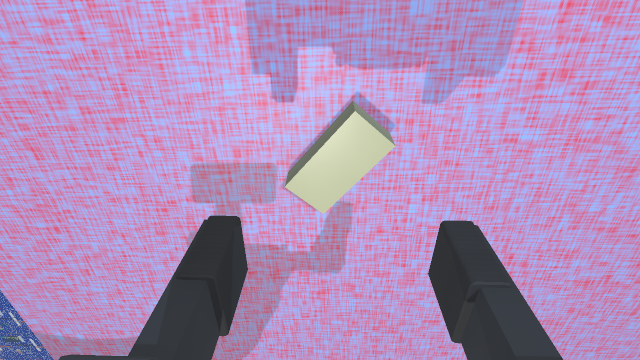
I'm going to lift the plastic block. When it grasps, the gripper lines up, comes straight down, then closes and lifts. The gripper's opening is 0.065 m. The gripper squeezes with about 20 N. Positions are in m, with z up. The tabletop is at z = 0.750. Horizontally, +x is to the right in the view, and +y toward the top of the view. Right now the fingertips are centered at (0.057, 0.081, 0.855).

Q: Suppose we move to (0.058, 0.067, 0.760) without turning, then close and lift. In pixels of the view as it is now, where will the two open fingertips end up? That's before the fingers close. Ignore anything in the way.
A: (285, 159) and (389, 161)

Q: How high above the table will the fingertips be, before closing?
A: 0.010 m

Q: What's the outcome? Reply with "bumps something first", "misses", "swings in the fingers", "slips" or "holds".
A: holds
